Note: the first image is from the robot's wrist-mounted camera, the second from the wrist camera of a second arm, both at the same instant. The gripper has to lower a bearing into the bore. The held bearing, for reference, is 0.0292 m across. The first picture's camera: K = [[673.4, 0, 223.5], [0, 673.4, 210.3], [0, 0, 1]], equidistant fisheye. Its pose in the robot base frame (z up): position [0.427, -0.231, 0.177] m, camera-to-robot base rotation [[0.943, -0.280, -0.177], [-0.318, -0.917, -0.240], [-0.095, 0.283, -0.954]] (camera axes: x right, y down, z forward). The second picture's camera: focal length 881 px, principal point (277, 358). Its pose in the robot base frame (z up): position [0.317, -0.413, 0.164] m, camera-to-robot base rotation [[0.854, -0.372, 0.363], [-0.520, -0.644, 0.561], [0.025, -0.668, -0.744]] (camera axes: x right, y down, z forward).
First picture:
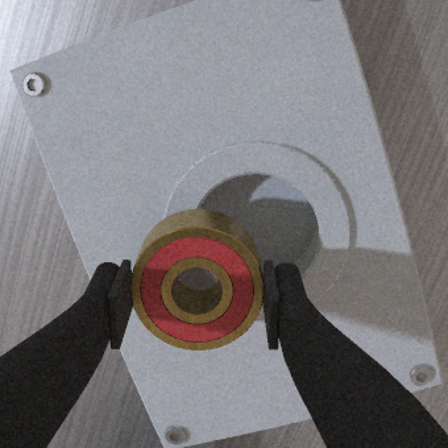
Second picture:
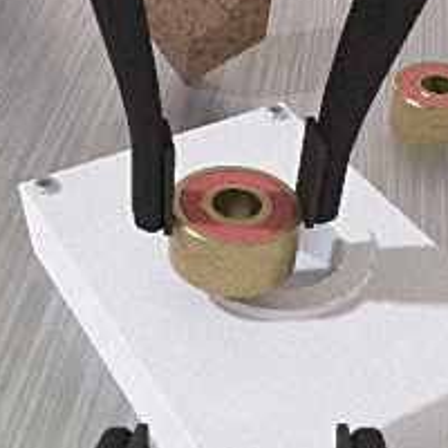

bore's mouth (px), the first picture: (256, 236)
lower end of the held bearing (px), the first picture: (199, 268)
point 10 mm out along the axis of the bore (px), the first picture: (253, 250)
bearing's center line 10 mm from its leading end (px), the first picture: (197, 284)
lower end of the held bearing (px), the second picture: (231, 253)
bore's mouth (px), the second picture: (280, 244)
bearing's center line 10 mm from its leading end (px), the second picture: (235, 218)
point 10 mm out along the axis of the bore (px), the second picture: (281, 211)
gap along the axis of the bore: 5.2 mm
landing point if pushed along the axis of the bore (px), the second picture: (232, 270)
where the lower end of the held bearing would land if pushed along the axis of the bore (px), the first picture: (201, 260)
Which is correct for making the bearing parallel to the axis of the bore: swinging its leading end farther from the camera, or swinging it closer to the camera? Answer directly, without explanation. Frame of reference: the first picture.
closer
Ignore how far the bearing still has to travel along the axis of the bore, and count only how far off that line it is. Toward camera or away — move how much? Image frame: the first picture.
9.6 mm toward the camera.
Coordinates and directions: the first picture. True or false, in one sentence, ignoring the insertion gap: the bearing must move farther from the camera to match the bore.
False, it must not move farther from the camera.
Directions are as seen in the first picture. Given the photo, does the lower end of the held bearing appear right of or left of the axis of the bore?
left
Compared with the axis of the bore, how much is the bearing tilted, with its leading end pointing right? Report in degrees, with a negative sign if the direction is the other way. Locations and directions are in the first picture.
-5
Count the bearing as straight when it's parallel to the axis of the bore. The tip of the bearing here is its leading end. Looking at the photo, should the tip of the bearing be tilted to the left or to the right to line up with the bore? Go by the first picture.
To the right.
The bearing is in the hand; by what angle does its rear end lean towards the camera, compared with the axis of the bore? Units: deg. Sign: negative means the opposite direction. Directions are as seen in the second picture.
-2
